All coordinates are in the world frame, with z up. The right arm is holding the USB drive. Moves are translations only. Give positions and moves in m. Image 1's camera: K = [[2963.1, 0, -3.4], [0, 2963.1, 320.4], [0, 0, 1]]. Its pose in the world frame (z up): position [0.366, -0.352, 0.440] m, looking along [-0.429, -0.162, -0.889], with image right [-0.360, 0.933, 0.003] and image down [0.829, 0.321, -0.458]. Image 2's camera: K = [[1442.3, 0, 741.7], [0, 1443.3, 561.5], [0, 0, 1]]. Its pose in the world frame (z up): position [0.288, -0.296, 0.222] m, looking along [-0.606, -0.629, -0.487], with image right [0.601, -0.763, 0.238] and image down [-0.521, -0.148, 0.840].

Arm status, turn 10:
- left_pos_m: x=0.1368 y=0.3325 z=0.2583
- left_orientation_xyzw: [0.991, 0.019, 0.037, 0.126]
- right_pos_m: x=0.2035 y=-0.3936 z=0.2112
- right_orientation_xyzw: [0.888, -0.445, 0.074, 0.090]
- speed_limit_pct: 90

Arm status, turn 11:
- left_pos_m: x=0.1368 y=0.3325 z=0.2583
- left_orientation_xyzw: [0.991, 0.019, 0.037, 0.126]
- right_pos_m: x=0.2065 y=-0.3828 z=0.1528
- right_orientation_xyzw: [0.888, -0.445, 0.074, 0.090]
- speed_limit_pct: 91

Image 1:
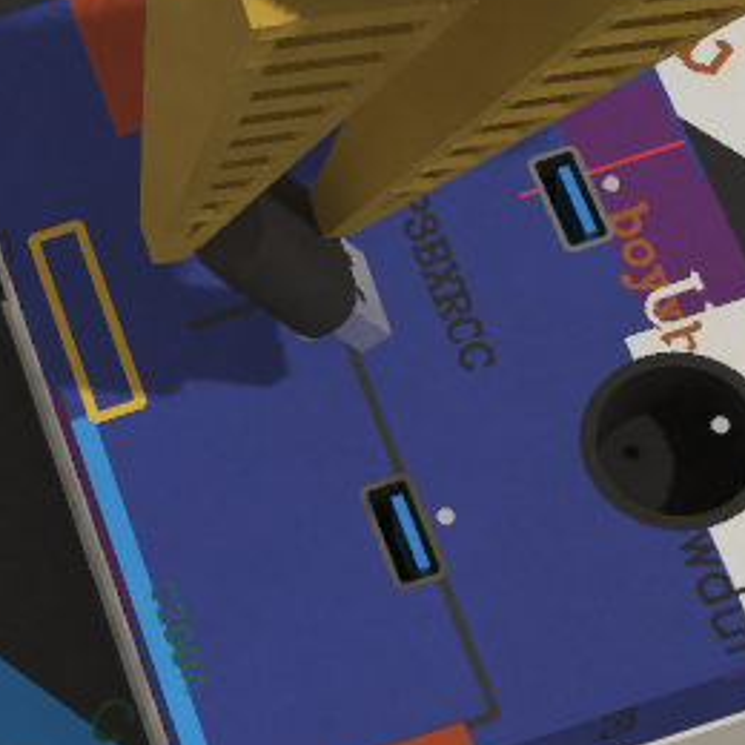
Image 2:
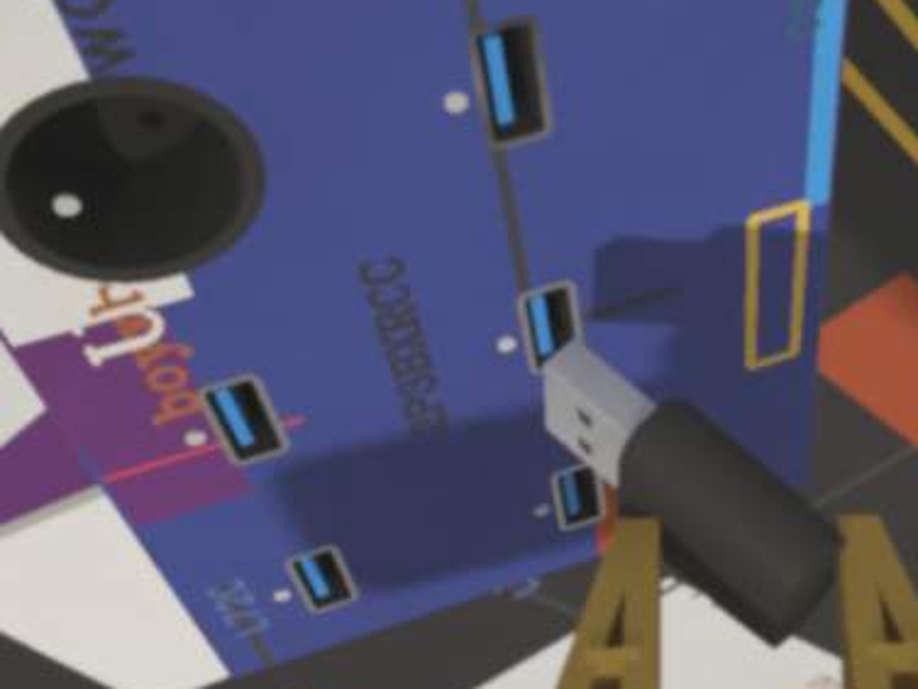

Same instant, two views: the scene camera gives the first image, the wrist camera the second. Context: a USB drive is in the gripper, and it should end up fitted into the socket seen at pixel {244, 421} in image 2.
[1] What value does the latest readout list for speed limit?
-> 91%

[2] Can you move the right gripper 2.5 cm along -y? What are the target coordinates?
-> x=0.2065 y=-0.4078 z=0.1528
